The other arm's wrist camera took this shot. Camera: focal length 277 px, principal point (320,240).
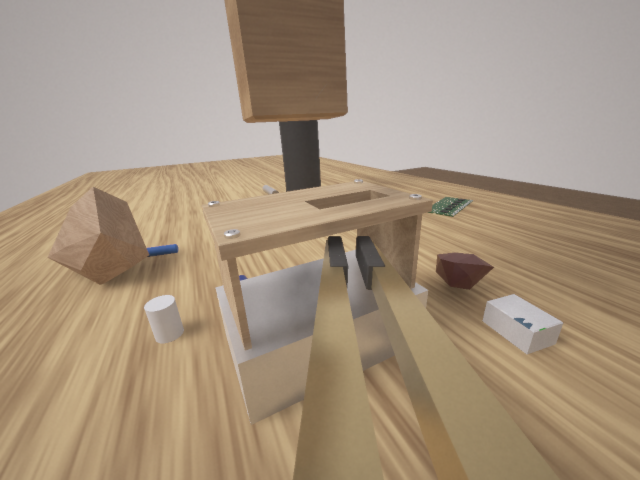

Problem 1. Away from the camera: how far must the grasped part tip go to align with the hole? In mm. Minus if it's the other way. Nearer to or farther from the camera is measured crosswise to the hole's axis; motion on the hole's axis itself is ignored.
11
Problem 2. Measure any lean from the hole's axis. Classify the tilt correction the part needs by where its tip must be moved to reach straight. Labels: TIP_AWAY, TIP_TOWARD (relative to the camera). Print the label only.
TIP_AWAY
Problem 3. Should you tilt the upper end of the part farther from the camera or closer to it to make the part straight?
closer
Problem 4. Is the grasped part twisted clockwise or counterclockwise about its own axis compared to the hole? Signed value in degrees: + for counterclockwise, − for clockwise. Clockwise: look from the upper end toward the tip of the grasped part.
0
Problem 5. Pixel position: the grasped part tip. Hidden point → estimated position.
(296,119)
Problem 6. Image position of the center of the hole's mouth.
(347,198)
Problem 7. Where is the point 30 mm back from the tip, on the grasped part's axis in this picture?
(287,30)
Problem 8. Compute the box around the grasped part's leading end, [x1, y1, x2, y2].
[247, 115, 344, 123]
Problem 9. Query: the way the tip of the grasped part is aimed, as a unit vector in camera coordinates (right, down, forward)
[0.08, 0.94, 0.34]
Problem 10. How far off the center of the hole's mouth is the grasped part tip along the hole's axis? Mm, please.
36 mm
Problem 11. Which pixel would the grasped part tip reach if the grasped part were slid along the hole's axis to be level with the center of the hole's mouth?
(302,206)
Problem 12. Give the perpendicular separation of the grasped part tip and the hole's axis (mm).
24 mm
